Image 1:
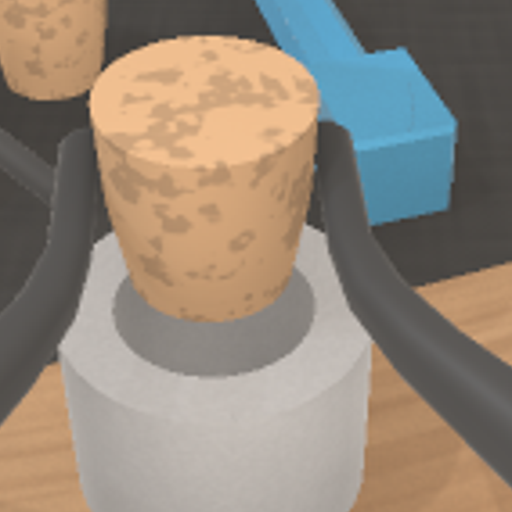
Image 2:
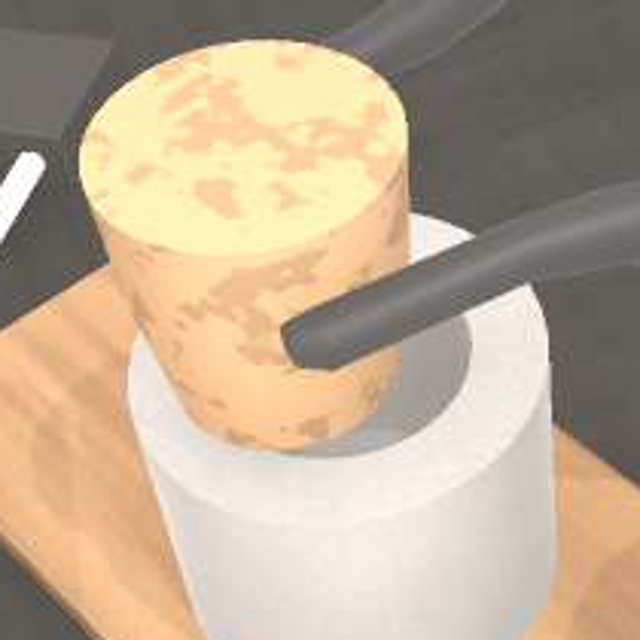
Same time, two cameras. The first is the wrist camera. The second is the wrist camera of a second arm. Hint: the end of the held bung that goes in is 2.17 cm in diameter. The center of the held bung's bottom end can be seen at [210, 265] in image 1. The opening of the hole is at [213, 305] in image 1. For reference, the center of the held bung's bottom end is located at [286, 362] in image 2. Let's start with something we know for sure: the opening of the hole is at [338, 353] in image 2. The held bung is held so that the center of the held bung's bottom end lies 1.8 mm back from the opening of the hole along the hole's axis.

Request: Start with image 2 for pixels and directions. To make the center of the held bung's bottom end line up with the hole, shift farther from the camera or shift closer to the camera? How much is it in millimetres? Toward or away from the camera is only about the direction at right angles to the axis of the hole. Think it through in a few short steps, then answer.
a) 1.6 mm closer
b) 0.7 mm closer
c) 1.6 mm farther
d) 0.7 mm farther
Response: Image 2: leading end at [286, 362], hole at [338, 353]
Image 1: leading end at [210, 265], hole at [213, 305]
Let g be the gap along the axis, d the offset away from image 2's camera, and s the offset to the right in image 2
s ≈ -4.3 mm
In image 2 it looks 0.0 mm out along the axis: 0.67 g + 0.74 d + 0.02 s = 0.0
In image 1 it looks 4.5 mm out along the axis: 0.71 g - 0.22 d - 0.66 s = 4.5
Solving: g = 1.9 mm, d = -1.6 mm
So: c
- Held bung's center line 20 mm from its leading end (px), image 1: [205, 124]
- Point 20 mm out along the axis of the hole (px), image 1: [207, 164]
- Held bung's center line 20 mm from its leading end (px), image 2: [251, 177]
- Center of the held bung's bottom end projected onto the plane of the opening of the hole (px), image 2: [289, 377]
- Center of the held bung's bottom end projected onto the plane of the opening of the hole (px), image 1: [211, 277]
